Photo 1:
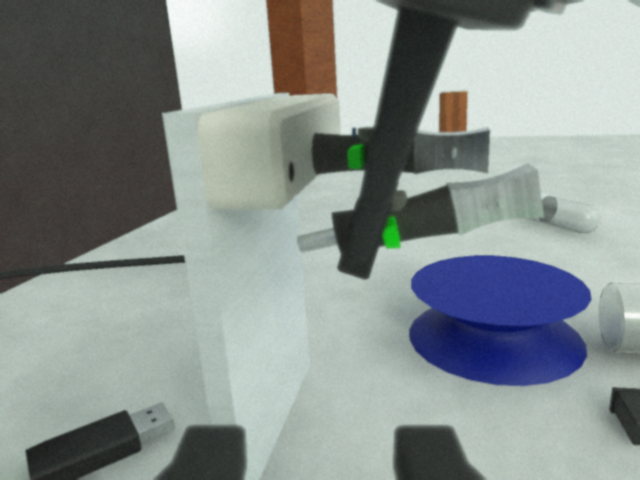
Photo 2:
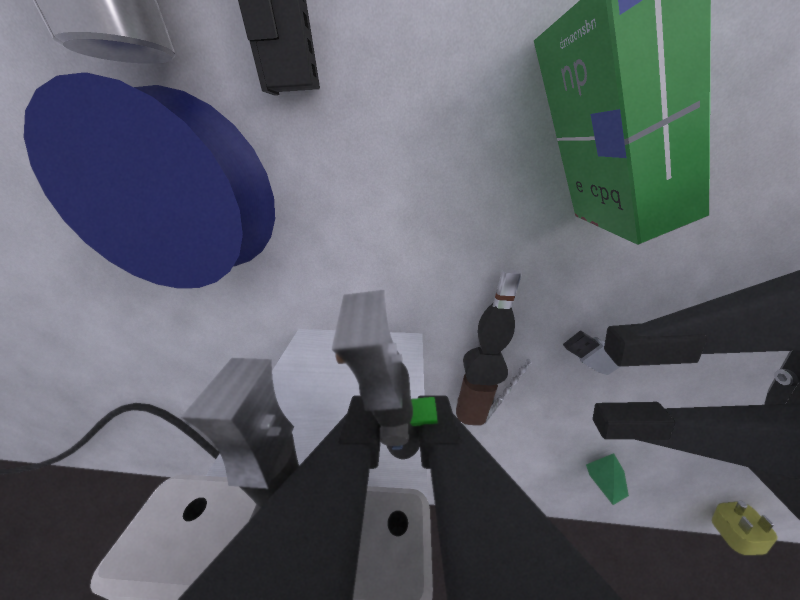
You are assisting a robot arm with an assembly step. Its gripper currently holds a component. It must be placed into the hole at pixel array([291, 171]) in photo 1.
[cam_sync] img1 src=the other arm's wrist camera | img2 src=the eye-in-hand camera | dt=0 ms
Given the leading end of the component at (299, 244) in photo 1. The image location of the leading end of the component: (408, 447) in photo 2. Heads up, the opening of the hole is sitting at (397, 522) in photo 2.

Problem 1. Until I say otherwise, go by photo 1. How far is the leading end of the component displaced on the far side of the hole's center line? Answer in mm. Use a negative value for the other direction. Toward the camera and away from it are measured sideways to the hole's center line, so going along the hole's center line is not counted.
2.7

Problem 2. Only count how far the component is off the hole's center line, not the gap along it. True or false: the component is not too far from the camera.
False

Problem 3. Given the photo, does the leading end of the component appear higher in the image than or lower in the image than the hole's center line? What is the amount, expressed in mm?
lower, 16.9 mm

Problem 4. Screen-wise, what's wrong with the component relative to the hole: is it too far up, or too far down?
It's too far down on the screen.

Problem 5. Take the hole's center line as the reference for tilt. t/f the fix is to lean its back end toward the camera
true

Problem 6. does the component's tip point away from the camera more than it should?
no
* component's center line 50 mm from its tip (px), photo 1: (516, 194)
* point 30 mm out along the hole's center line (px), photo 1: (425, 169)
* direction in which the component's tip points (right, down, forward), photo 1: [-0.96, 0.22, 0.16]
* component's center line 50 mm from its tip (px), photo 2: (367, 334)
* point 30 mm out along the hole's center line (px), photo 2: (397, 450)
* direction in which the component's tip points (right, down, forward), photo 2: [0.15, 0.73, 0.67]
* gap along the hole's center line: 1.1 mm
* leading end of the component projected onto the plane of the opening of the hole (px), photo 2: (408, 449)
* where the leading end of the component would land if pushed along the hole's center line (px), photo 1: (294, 244)
